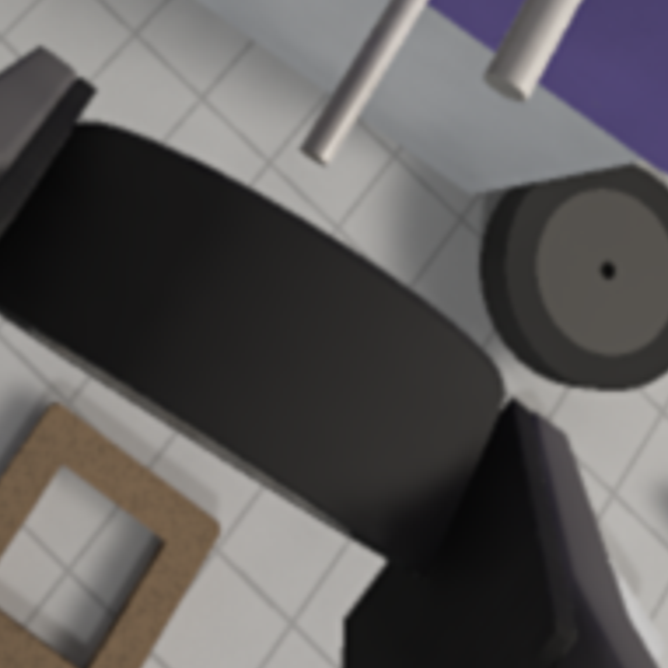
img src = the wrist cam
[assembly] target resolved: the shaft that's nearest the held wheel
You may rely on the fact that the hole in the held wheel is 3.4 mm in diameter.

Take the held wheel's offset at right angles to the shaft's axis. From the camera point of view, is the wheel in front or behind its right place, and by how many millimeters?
In front, 5 mm

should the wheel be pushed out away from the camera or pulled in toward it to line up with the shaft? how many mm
pushed out away from the camera, 5 mm

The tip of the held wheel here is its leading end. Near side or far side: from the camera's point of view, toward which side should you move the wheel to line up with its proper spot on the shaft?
Far side

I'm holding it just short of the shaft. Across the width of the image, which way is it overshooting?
To the right.

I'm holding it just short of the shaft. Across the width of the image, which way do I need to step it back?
To the left.

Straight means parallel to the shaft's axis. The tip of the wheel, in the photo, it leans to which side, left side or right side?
left

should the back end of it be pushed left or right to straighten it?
left

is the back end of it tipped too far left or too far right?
right
